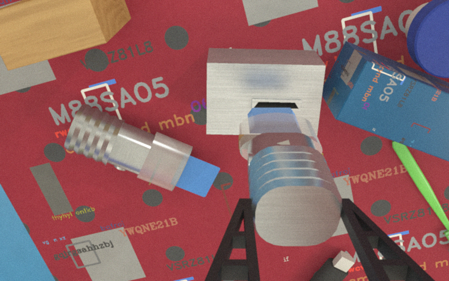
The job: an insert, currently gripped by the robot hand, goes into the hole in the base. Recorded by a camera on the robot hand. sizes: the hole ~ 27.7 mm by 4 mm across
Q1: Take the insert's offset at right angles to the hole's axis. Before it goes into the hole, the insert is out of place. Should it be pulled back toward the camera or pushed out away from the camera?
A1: Pushed out
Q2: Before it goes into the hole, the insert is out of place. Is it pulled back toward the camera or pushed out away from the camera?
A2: Pulled back
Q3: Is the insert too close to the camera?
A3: Yes.
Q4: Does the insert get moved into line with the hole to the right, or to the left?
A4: right
